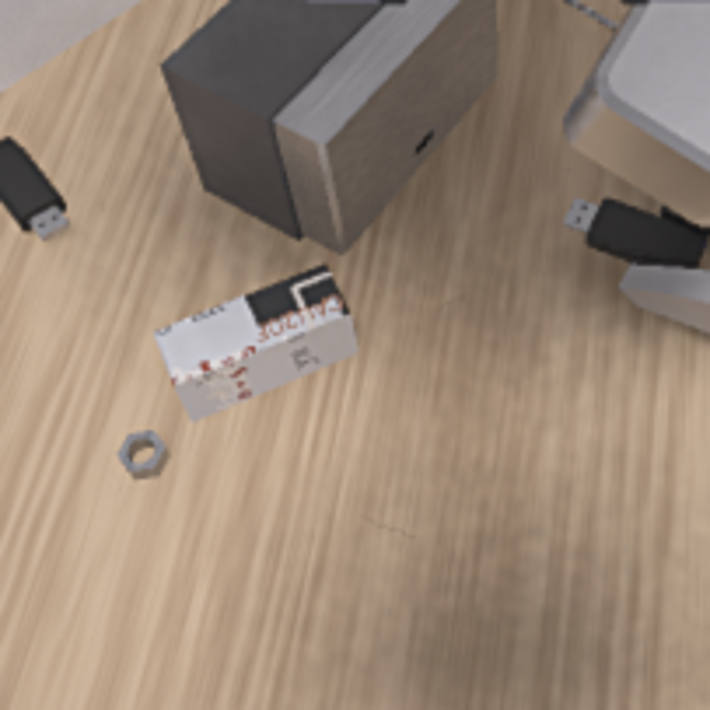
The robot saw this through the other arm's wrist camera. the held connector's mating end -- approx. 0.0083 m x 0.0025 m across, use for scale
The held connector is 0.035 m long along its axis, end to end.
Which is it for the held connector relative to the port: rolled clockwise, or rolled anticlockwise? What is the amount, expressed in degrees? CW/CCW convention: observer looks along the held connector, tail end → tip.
Unclear from this view: probably between 29.0° clockwise and 20.0° anticlockwise. A closer look or another angle would help.
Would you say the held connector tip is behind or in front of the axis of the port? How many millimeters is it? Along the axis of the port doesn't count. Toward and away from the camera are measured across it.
Can't tell exactly from this view: somewhere between 5.0 mm in front and 5.0 mm behind. A closer look or another angle would help.
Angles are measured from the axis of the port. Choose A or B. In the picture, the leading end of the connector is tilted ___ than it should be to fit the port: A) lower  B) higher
A
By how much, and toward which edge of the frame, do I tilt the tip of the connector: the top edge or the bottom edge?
5.7° toward the top edge
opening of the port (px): (424, 142)
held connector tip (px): (569, 211)
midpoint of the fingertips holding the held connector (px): (653, 243)
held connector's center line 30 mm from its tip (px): (681, 252)
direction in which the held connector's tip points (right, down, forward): [-0.90, -0.35, 0.25]
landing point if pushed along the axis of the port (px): (424, 139)
